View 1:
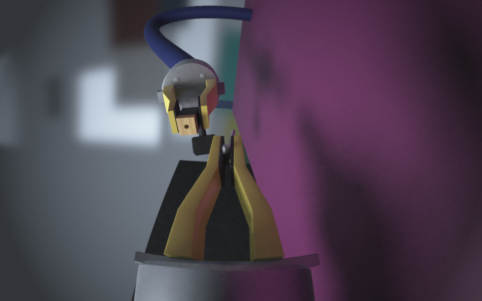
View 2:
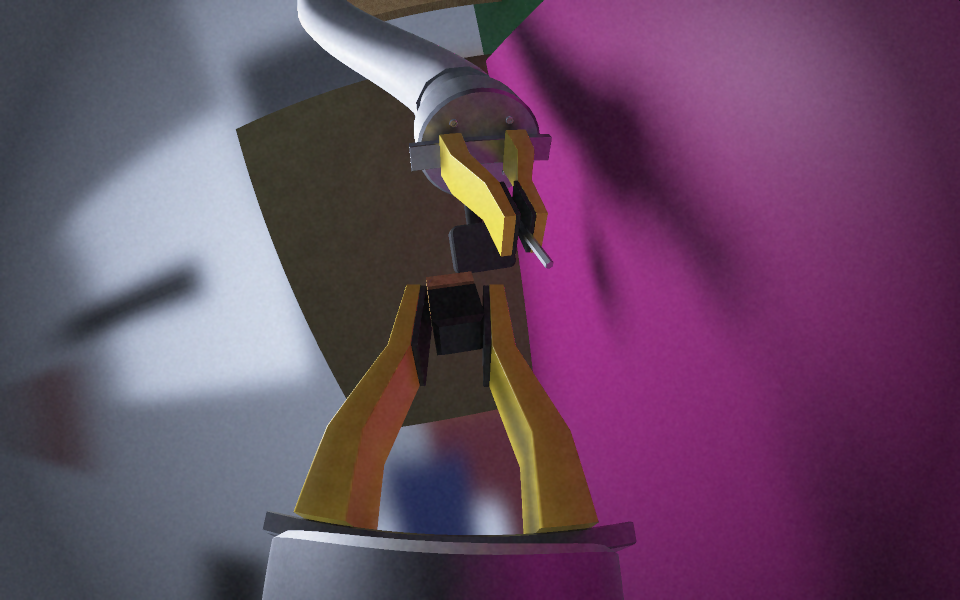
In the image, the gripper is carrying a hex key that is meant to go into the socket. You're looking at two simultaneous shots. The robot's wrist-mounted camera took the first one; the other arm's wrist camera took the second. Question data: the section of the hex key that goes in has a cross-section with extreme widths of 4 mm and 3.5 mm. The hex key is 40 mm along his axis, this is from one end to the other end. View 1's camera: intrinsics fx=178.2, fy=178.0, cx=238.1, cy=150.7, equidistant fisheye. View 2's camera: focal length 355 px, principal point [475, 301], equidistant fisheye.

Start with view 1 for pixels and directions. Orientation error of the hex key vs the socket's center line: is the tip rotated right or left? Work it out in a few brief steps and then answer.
Tip at [233, 131]
30 mm back along its center line: [228, 153]
If it were straight, that would be at [232, 152]
The difference has a component of 4.0 px left
At about 1.4 px/mm, that's 4.0 / 1.4 = 2.9 mm
Its tail end leans asin(2.9 / 30) = 6° that way, so its tip points right
Answer: right
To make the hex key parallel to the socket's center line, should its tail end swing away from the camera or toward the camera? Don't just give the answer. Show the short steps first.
Tip at [233, 131]
30 mm back along its center line: [228, 153]
If it were straight, that would be at [232, 152]
The difference has a component of 2.0 px away from the camera
At about 1.13 px/mm, that's 2.0 / 1.13 = 1.8 mm
Its tail end leans asin(1.8 / 30) = 3° that way, so its tip points toward the camera
Answer: toward
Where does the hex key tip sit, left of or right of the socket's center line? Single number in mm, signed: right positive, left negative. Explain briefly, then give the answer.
Tip at [233, 131], socket at [186, 126]
Gap along the axis ≈ 2.0 mm
Pushed straight in, it lands at [233, 129]
Its miss has a component of 46.4 px right
Scale that way ≈ 1.17 px/mm
Offset = 46.4 / 1.17 = 39.7 mm
Answer: +39.7
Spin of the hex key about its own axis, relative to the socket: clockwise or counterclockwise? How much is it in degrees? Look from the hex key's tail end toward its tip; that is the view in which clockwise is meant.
Hard to tell from this view: probably between 19° clockwise and 10° counterclockwise. I'd look again from closer, or from another side.
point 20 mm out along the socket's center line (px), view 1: [180, 139]
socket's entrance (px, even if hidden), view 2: [449, 291]
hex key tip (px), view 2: [549, 265]
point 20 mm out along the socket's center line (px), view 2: [442, 260]
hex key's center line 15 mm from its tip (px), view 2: [533, 244]
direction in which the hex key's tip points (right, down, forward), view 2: [0.31, 0.67, -0.68]
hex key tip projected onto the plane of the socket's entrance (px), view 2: [551, 268]
